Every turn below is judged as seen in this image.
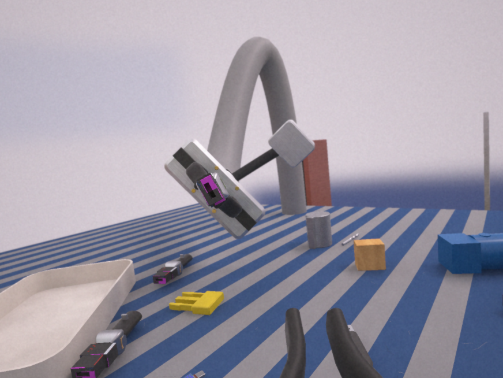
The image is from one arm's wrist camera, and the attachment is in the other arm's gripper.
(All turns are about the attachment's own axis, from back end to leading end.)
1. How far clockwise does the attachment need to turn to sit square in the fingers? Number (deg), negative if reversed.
-17
